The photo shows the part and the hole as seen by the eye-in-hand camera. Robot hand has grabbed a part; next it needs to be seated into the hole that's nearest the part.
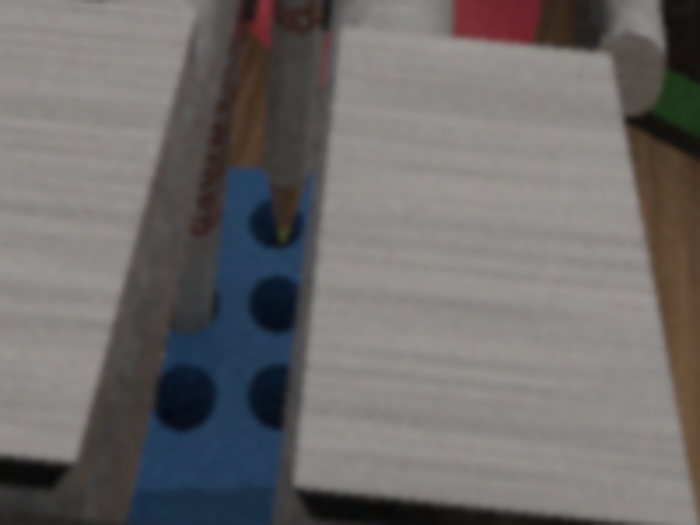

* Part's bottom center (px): (282, 240)
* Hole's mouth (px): (277, 303)
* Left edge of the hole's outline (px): (248, 298)
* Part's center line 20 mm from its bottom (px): (289, 150)
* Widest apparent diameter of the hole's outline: 60 px
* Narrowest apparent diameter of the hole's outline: 58 px
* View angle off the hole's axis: 30°
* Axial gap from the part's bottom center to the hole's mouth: 19.2 mm
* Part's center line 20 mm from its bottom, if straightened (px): (297, 157)
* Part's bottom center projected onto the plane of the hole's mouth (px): (270, 311)
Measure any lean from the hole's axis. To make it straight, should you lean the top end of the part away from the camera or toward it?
toward
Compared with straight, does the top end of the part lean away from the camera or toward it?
away
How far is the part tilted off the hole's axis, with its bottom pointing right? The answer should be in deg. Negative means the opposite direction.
4
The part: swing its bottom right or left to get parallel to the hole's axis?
Left
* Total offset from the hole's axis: 1.6 mm
